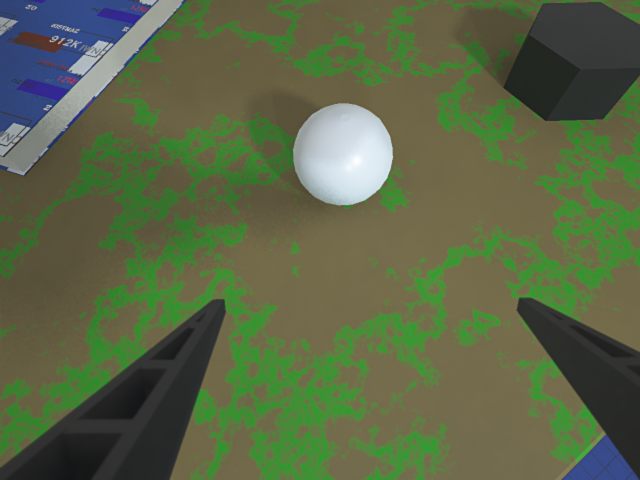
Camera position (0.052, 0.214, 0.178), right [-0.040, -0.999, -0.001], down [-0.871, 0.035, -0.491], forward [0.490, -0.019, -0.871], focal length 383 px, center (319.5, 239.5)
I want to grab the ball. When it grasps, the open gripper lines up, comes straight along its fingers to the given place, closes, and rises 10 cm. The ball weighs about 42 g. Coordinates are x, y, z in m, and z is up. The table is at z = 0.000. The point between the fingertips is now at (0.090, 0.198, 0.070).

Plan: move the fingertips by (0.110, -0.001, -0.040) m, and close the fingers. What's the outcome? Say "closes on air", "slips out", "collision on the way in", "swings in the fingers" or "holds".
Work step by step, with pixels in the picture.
Open fingertips: (259, 132) and (424, 132)
Their height above the table: 0.030 m
Way in: clear.
The fingers overlap it by 0.030 m from their tips.
Width at the pads: 0.048 m
Once gripped, the pads press on it about 15° from head-on.
Weight: about 42 g
Center of mass: (342, 155)
The pads can hold that.
Answer: holds
